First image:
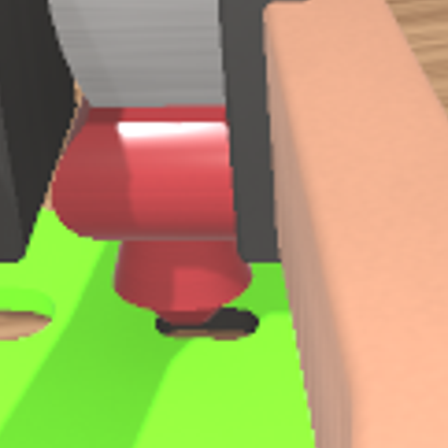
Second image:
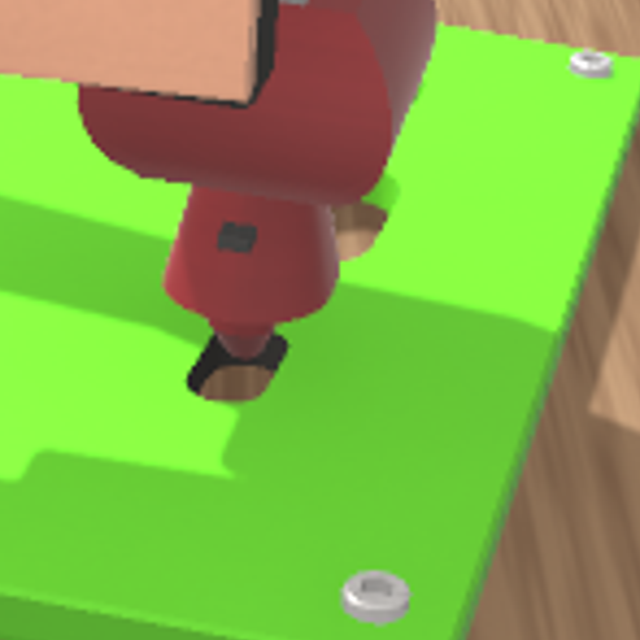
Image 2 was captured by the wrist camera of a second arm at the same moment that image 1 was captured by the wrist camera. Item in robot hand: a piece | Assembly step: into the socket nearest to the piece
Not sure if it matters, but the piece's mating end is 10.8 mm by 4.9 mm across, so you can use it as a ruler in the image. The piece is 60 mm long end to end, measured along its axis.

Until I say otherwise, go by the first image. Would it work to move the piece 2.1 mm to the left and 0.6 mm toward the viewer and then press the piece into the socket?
Not yet. That move goes the wrong way. Twist the piece 3° clockwise, as seen from its back end. Shift the piece 2.1 mm to the right and 0.6 mm toward the viewer. Then push it straight in.
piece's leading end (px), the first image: [186, 316]
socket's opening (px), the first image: [206, 323]
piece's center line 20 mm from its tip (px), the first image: [170, 162]
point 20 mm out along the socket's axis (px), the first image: [191, 169]
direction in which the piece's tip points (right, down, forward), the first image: [0.03, 0.90, 0.43]
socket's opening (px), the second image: [237, 363]
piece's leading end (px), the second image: [248, 341]
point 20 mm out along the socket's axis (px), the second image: [254, 104]
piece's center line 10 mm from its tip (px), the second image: [256, 215]
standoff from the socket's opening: 0.7 mm
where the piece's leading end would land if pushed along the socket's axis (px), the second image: [247, 349]
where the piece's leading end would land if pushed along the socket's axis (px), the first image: [187, 321]

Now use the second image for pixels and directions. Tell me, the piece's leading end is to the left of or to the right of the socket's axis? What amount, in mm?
0.6 mm right

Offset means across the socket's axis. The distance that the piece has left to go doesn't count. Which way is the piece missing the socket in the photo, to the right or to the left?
It's missing it to the right.
